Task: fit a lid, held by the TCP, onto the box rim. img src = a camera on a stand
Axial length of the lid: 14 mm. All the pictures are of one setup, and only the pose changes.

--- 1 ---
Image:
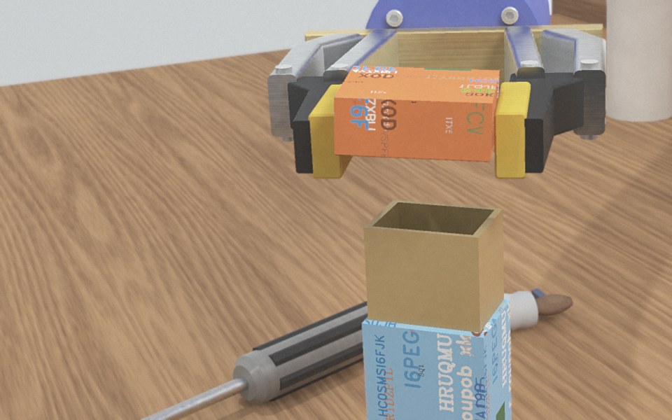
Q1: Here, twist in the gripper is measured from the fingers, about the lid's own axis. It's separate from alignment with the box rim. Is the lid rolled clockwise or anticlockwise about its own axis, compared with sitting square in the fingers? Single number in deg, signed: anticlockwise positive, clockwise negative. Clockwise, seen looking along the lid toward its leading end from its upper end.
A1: 0
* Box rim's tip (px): (433, 217)

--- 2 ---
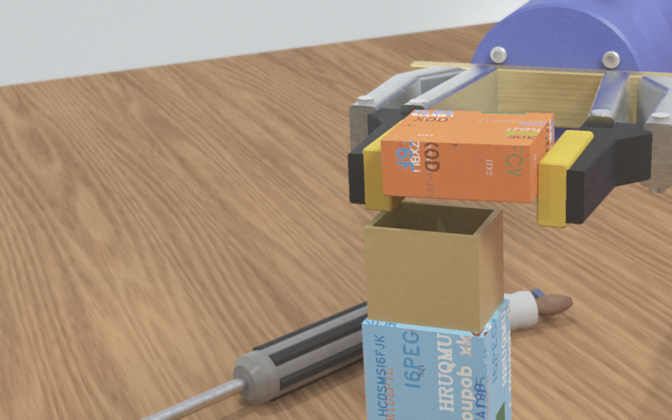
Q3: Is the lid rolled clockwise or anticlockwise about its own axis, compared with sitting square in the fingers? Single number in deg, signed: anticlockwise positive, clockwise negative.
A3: 2
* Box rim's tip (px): (433, 217)

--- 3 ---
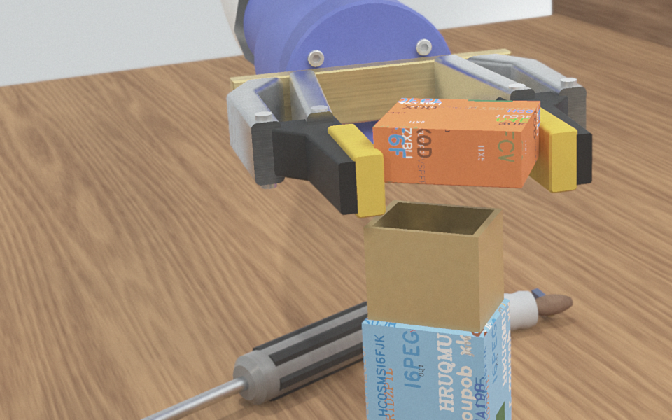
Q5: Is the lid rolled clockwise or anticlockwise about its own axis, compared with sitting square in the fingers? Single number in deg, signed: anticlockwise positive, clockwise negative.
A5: -30
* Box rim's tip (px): (433, 217)

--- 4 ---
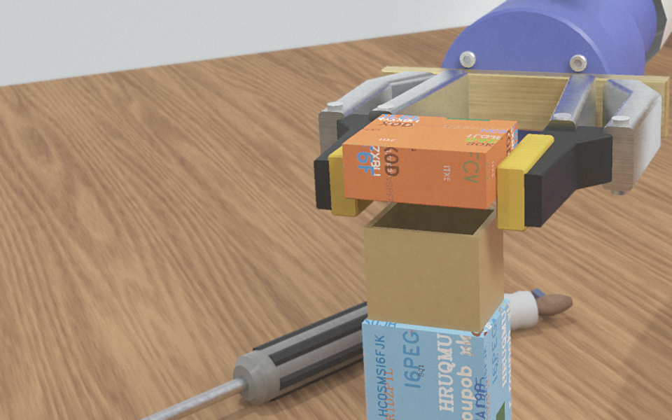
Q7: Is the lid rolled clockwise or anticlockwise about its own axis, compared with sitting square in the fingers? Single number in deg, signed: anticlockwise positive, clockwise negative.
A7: 0
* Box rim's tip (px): (433, 217)

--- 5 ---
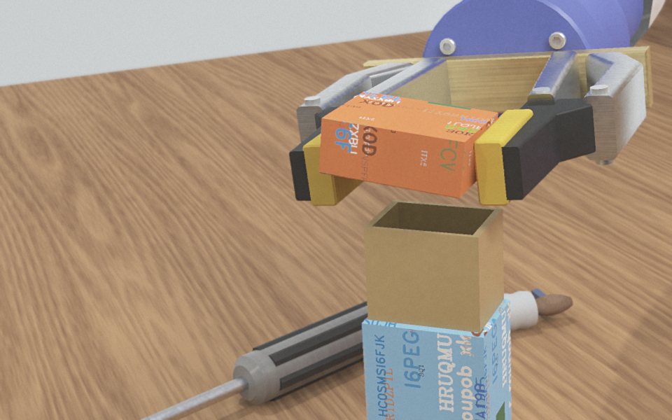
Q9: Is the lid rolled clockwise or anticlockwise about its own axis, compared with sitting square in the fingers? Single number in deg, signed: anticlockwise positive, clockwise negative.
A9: 0
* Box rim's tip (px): (433, 217)

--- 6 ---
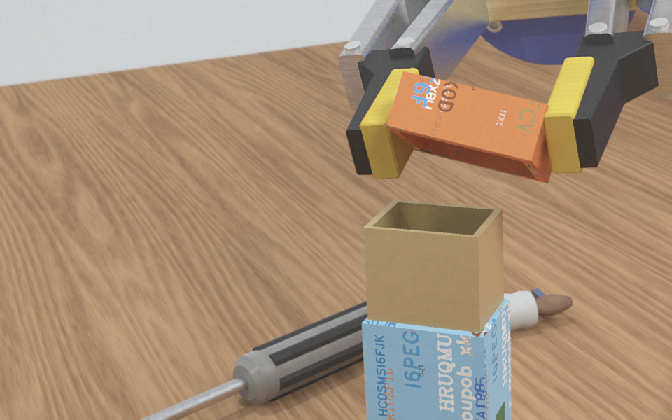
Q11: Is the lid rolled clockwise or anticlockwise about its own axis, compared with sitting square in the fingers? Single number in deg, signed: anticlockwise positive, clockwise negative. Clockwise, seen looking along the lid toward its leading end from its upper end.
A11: 6
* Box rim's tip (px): (433, 217)

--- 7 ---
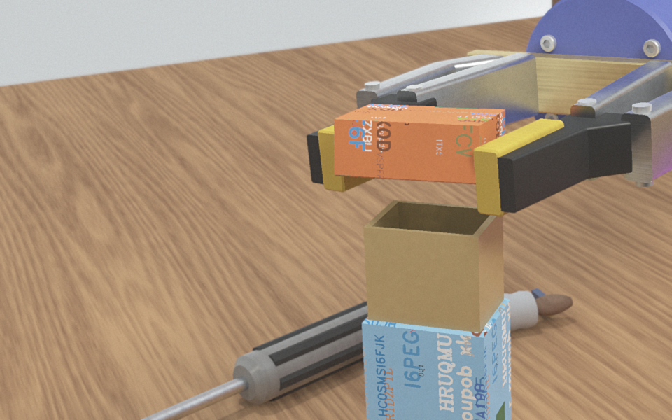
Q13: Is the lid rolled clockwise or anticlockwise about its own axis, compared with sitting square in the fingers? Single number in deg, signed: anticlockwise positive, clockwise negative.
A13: 22
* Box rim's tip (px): (433, 217)

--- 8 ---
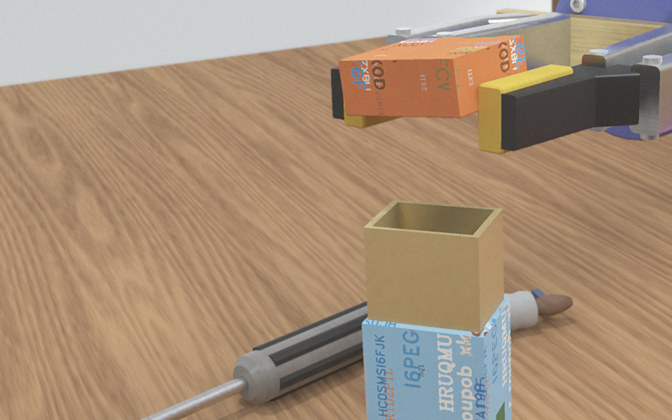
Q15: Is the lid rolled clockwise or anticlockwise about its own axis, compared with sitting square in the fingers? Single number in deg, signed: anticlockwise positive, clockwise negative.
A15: 2
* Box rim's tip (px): (433, 217)
